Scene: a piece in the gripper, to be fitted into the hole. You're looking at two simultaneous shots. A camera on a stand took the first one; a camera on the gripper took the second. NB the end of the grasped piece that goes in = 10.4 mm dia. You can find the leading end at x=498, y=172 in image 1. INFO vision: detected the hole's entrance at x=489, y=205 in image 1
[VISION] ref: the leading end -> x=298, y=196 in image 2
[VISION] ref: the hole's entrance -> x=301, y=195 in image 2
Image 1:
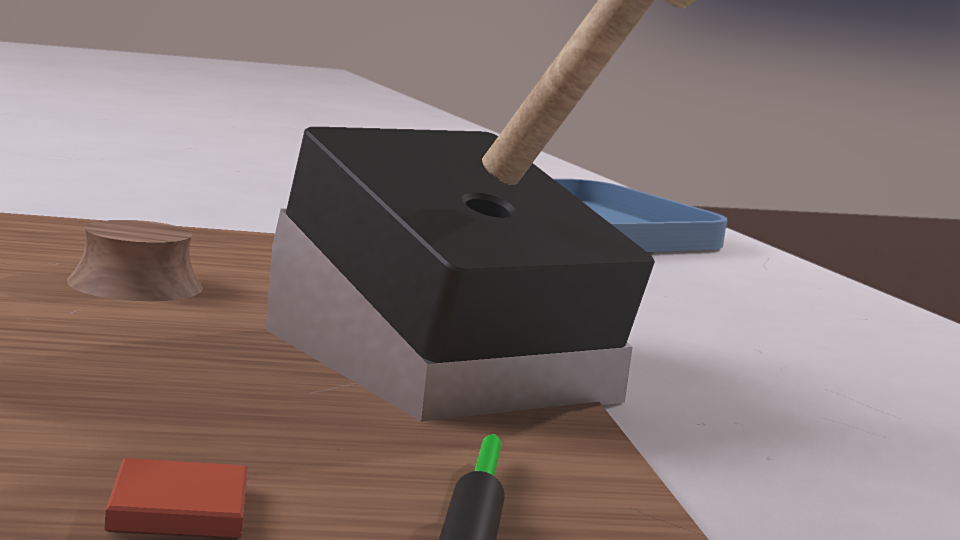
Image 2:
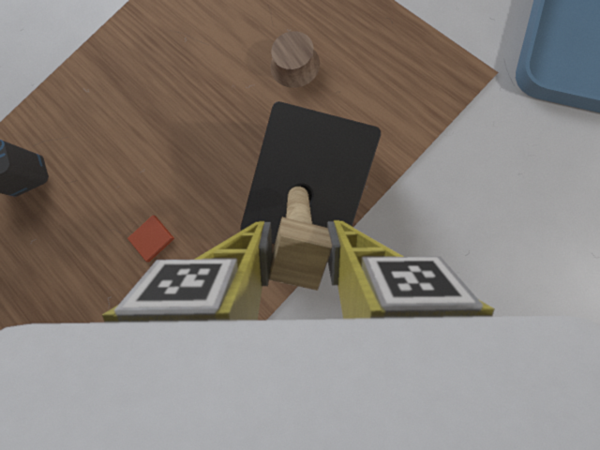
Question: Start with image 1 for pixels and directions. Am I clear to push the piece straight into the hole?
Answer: Not yet. Swing the piece's back end 19° left, pivoting on its leading end. Then guide it straight in.
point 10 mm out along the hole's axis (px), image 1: x=499, y=168
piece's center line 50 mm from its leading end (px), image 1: x=622, y=6
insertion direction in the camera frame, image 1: [-0.26, 0.88, 0.41]
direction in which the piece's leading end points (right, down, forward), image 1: [-0.56, 0.74, 0.38]
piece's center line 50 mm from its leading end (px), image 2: x=299, y=234
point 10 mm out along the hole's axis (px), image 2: x=298, y=195
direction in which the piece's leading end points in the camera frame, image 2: [-0.02, -0.35, 0.94]
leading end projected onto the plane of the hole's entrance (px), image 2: x=301, y=195
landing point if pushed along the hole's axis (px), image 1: x=489, y=205
